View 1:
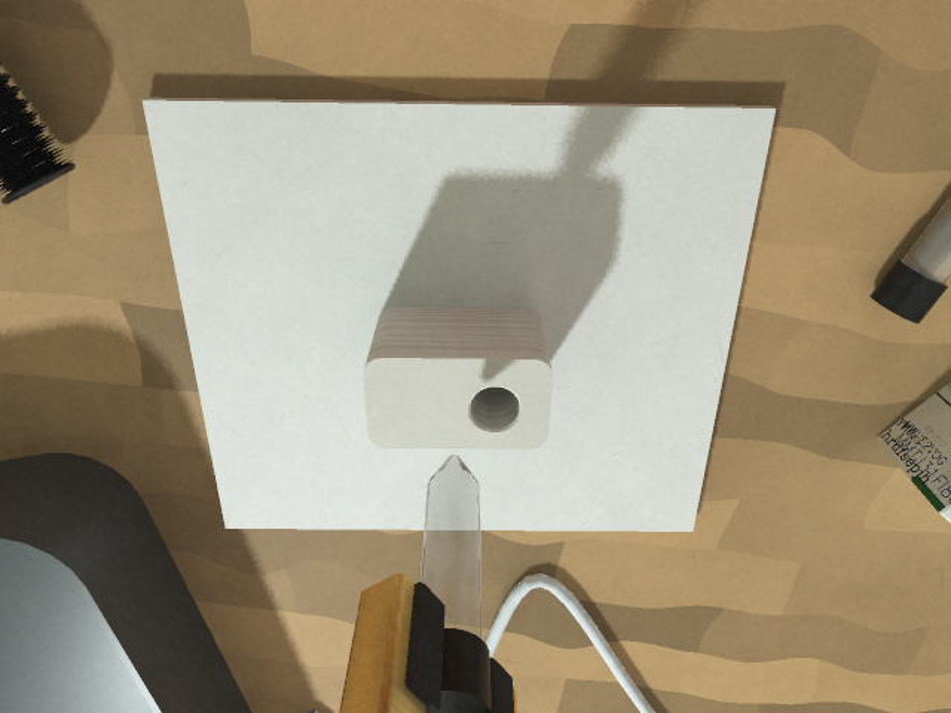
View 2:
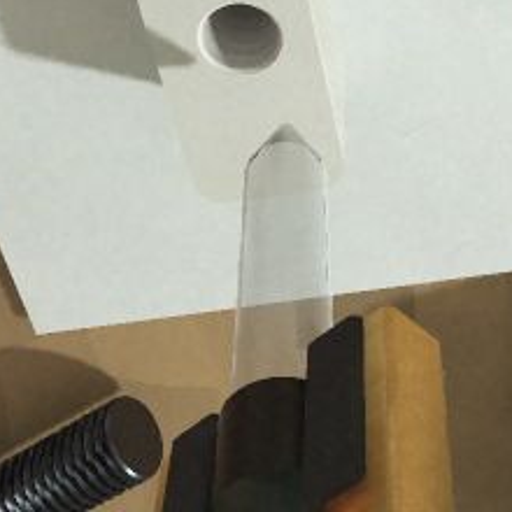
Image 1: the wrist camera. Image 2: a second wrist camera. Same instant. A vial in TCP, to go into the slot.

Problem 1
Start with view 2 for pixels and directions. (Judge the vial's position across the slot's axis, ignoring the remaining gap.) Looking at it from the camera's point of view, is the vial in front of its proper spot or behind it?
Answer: behind
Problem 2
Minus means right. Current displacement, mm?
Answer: -9 mm
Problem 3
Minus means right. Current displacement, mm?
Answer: -9 mm
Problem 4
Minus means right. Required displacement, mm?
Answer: 9 mm
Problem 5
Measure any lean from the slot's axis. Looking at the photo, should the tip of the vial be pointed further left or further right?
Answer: It should be pointed further right.
